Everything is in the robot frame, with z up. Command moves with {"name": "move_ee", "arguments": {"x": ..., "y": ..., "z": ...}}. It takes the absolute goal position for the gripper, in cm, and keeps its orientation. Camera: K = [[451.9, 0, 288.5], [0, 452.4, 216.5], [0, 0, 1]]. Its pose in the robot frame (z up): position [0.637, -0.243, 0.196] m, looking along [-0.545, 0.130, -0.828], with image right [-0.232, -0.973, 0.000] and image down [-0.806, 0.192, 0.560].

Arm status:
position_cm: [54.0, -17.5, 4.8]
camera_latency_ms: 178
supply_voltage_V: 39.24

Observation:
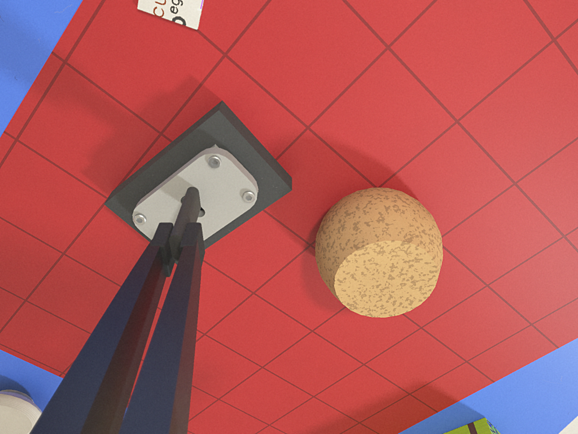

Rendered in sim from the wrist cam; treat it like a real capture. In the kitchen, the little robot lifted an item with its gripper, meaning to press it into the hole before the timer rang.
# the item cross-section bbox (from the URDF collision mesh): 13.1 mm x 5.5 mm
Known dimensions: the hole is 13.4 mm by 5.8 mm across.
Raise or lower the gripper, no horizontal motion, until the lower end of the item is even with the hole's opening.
{"name": "move_ee", "arguments": {"x": 54.0, "y": -17.5, "z": 4.8}}

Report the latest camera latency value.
178 ms
